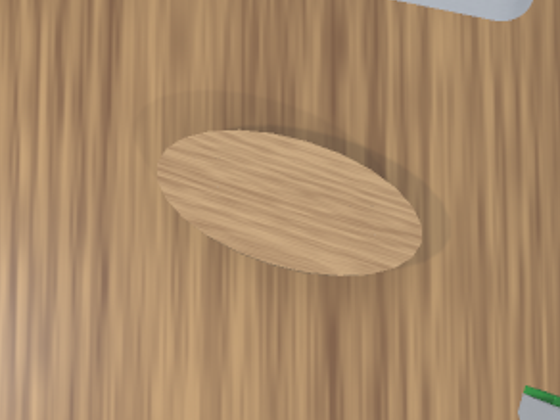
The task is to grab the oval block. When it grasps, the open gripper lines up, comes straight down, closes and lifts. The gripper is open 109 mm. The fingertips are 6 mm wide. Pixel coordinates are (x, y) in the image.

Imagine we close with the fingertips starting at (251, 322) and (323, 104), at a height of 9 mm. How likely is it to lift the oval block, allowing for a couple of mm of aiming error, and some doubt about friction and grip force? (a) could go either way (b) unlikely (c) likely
c
